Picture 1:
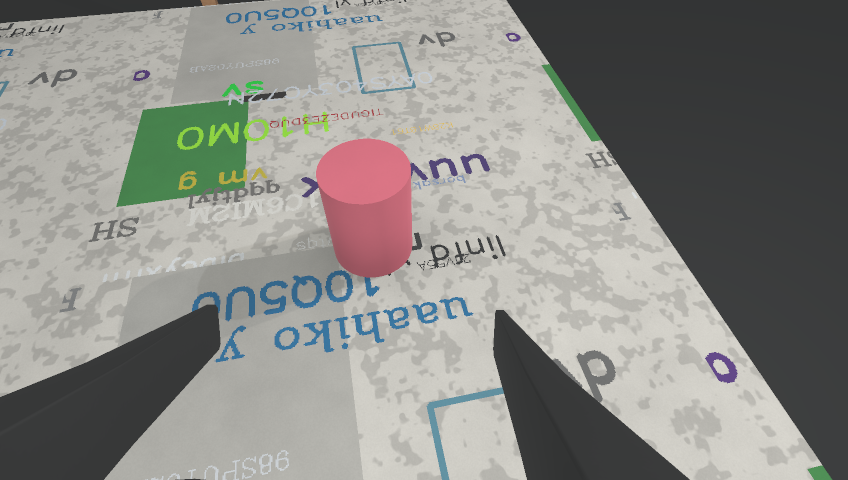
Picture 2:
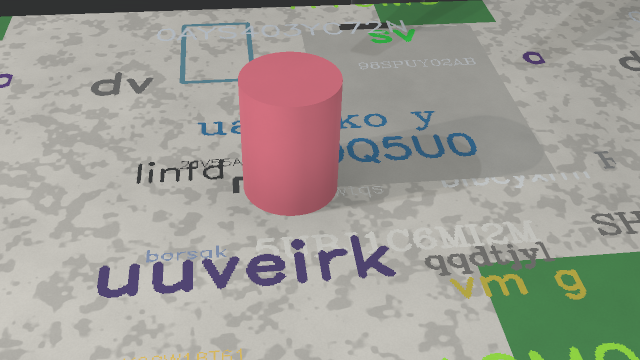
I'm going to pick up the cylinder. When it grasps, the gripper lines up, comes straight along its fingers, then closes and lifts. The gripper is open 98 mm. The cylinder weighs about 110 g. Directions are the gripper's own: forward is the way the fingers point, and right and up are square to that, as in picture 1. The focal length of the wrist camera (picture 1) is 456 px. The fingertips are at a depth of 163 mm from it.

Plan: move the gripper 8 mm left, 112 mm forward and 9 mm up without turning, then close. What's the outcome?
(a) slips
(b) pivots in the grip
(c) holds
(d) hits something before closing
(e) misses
c
